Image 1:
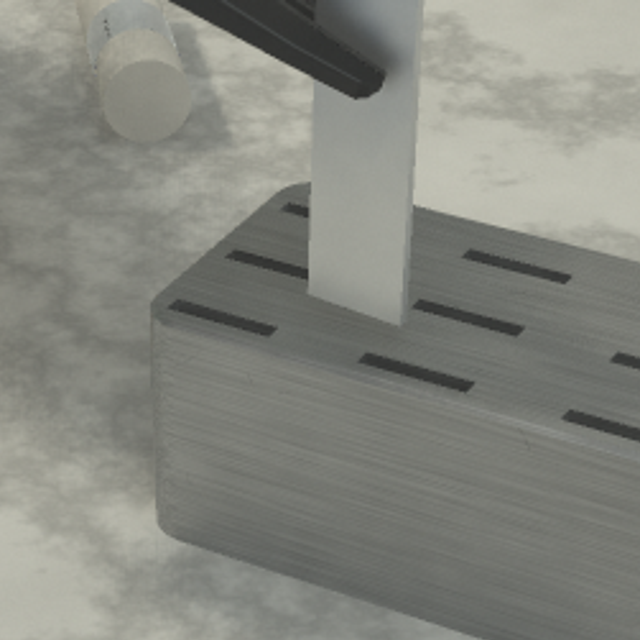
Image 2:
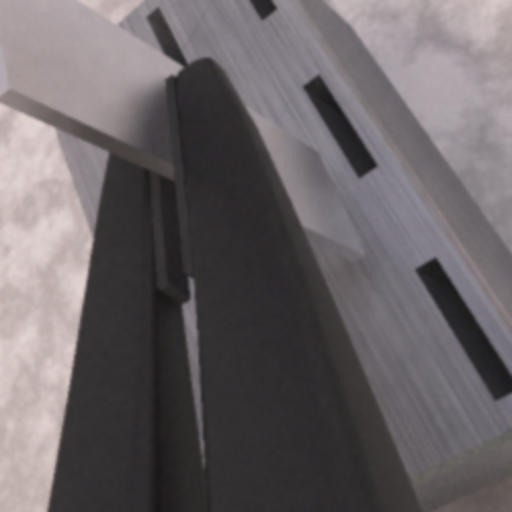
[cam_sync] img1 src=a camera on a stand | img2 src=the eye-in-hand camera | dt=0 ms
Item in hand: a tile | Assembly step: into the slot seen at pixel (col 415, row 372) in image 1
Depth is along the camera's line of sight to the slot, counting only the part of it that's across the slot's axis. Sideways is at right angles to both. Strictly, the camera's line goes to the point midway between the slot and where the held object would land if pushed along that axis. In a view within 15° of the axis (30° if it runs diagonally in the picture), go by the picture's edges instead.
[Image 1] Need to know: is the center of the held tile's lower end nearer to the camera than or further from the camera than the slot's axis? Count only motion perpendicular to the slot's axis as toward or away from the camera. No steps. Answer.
Further

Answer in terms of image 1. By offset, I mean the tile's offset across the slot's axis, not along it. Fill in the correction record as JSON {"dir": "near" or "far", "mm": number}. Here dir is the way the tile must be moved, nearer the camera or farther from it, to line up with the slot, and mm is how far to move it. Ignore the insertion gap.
{"dir": "near", "mm": 15.1}

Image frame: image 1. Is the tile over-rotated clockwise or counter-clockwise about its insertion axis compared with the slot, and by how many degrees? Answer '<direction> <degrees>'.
clockwise 5

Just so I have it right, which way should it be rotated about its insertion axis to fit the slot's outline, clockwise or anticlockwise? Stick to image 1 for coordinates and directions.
Anticlockwise

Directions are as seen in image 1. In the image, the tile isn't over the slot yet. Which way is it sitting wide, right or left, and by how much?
Left, 13.8 mm

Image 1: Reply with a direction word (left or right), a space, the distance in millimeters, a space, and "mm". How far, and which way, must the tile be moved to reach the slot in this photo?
right 13.8 mm

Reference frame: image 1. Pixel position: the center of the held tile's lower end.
(356, 308)

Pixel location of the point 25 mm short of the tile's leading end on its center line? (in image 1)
(360, 210)

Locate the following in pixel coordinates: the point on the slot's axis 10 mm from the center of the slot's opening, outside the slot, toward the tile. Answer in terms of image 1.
(417, 333)

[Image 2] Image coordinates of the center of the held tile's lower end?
(336, 205)

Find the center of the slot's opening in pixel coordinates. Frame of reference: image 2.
(338, 124)

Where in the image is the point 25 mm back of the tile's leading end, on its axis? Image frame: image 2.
(278, 173)

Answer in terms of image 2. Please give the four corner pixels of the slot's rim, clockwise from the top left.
(302, 86), (319, 73), (378, 166), (358, 179)

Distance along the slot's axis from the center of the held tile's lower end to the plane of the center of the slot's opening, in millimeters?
7.1 mm

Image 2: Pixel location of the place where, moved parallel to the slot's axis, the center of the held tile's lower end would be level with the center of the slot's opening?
(350, 212)

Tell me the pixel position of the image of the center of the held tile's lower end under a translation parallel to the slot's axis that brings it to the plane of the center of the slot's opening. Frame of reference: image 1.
(355, 335)
